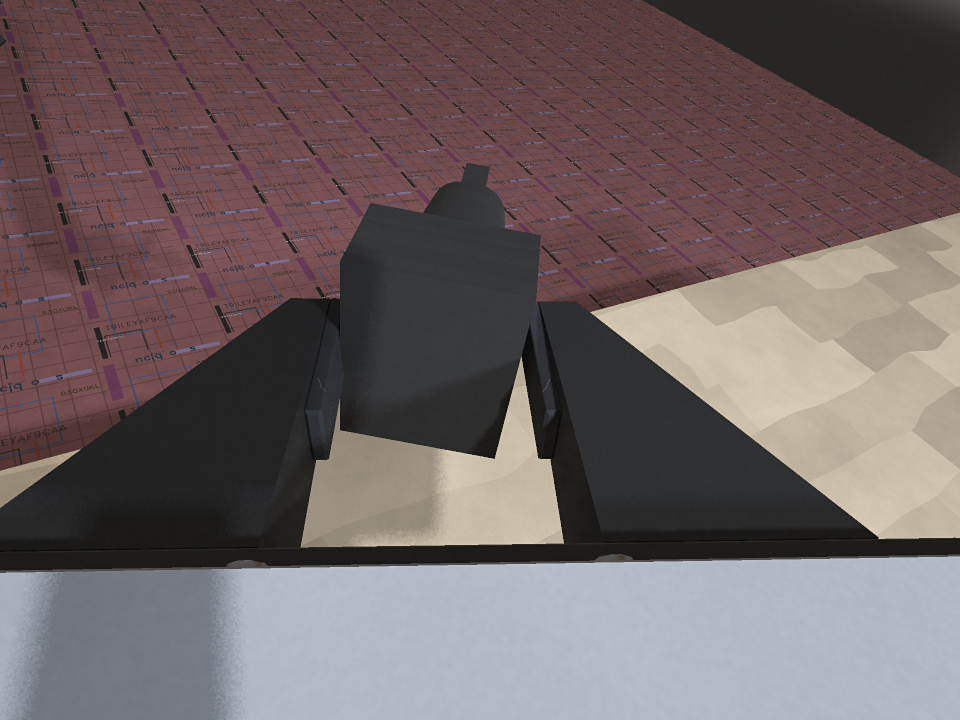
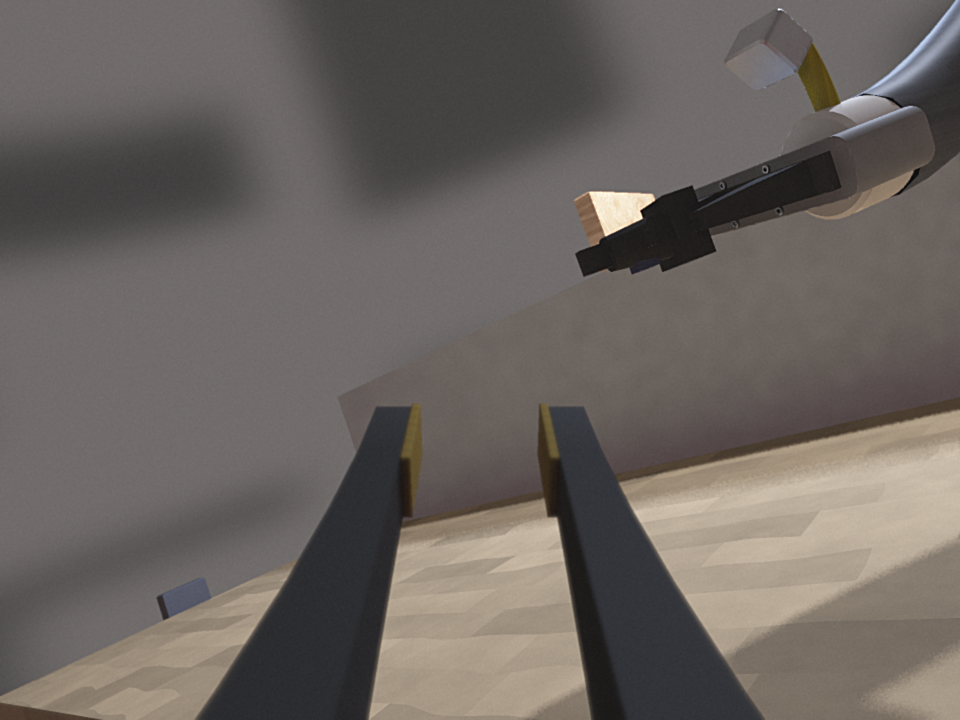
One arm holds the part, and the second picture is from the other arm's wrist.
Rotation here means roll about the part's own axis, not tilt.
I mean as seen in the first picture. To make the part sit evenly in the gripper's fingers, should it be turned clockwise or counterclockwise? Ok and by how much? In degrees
6° counterclockwise
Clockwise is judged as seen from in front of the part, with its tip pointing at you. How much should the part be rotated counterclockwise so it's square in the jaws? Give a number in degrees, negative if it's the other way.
-6
